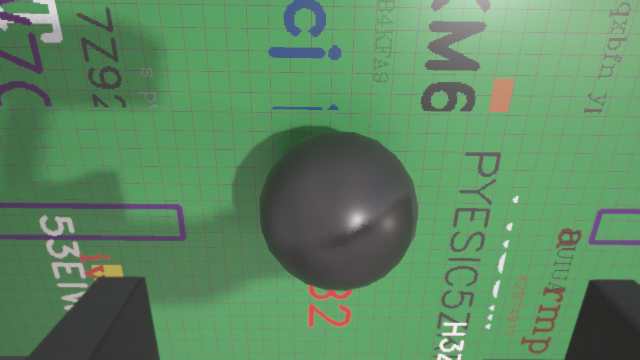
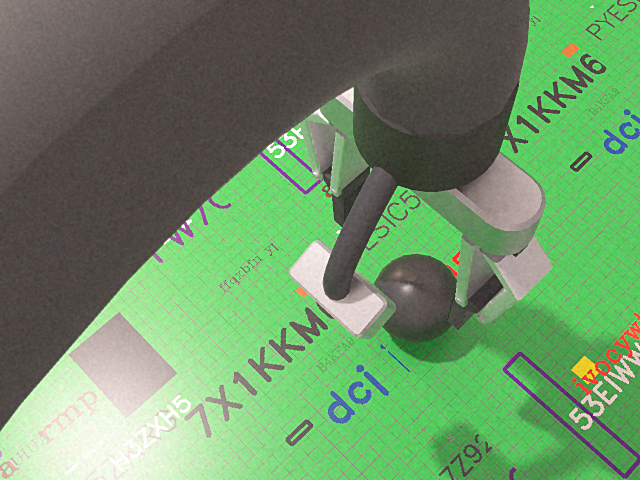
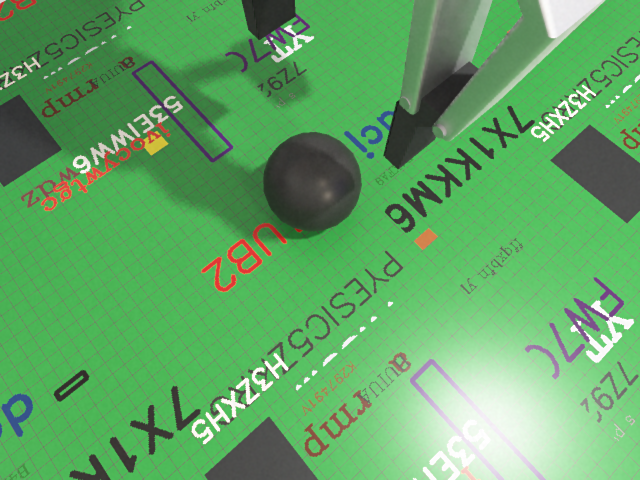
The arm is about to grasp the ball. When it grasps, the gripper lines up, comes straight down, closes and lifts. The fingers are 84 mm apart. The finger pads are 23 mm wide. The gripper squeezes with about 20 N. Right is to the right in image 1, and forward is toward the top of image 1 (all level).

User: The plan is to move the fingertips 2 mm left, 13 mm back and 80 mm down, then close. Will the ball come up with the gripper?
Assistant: Yes.

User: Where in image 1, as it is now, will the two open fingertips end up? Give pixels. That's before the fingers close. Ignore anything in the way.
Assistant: [228, 203] and [446, 205]

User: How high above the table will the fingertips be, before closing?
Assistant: 30 mm

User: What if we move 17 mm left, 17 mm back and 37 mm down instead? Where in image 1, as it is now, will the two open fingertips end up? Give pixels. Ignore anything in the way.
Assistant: [149, 282] and [434, 284]
